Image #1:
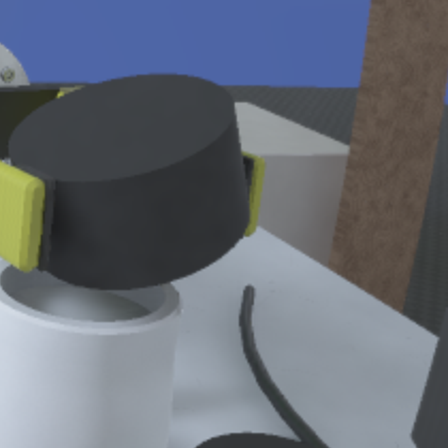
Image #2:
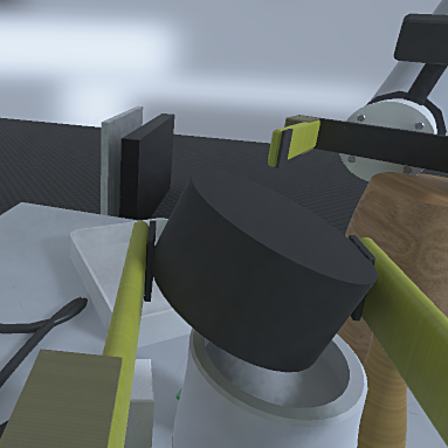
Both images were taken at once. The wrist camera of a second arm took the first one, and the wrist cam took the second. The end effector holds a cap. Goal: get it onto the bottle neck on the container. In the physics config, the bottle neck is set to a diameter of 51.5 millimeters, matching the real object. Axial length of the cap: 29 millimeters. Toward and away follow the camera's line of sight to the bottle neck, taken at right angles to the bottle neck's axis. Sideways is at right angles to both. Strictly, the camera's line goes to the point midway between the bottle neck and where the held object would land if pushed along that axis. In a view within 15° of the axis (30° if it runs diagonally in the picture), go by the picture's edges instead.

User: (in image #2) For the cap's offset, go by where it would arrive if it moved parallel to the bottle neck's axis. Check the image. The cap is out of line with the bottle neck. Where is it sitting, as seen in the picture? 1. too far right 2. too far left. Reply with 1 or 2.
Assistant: 2

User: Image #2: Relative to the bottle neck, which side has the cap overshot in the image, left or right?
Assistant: Left

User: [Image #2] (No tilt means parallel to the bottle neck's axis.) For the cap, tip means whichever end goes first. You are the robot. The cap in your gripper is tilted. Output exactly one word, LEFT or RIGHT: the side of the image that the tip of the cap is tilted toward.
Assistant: LEFT

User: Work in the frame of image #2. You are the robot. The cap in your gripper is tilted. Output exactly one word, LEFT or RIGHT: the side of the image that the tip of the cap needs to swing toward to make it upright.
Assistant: RIGHT
